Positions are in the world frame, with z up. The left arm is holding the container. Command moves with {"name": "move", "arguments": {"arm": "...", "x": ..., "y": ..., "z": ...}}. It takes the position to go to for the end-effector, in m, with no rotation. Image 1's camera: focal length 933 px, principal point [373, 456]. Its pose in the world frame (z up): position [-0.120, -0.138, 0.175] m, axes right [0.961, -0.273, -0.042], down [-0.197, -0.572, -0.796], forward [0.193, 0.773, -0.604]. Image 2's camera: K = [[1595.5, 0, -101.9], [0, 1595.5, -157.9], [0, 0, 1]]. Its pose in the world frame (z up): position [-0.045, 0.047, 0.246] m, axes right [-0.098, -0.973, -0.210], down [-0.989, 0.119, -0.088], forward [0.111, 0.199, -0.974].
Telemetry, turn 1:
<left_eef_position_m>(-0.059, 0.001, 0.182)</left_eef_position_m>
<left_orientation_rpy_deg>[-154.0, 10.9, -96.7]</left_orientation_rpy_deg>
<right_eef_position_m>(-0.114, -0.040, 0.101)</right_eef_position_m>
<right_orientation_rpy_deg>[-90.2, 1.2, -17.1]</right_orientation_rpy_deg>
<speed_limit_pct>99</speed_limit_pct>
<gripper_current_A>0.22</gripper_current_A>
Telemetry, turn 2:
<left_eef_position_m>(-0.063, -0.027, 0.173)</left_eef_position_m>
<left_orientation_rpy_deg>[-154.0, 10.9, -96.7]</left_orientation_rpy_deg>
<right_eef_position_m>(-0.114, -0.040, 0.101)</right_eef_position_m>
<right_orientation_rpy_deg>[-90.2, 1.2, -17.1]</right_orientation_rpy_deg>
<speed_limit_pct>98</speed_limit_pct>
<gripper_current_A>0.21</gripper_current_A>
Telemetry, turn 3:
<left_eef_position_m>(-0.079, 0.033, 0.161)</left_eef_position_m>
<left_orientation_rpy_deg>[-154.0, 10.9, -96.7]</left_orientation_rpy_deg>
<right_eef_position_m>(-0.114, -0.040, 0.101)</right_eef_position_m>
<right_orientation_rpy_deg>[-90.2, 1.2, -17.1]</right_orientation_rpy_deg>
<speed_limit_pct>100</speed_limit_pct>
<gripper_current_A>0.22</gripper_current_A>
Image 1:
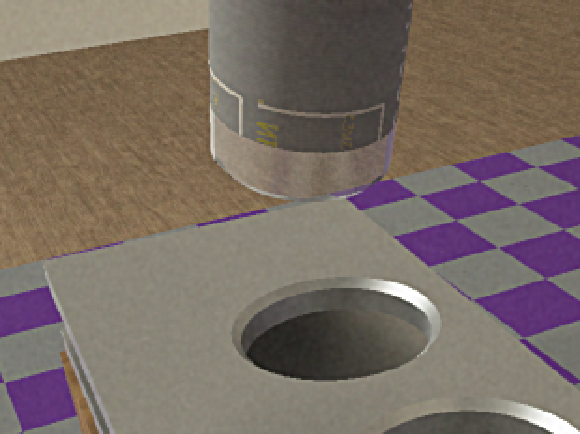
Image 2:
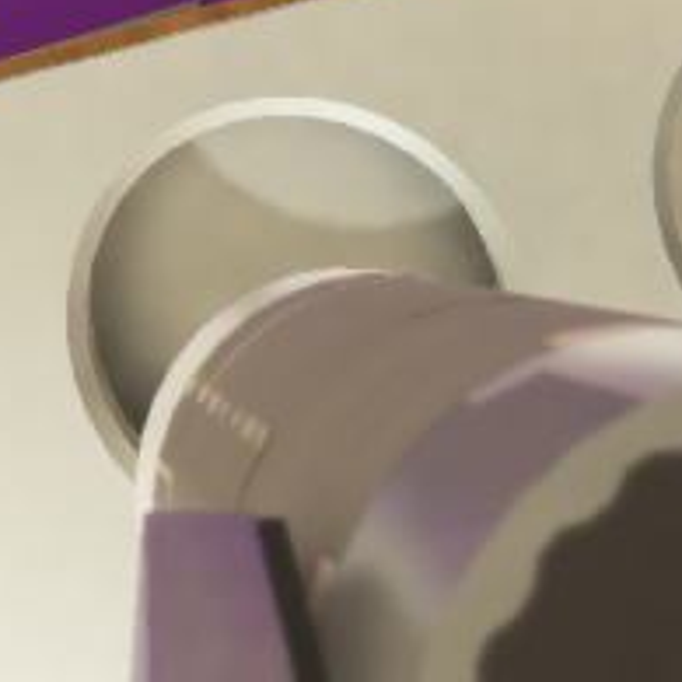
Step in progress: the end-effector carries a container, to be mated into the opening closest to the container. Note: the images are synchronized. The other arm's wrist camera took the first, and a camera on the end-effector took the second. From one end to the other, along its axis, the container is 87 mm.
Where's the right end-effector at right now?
(-0.114, -0.040, 0.101)
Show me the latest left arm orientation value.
[-154.0, 10.9, -96.7]
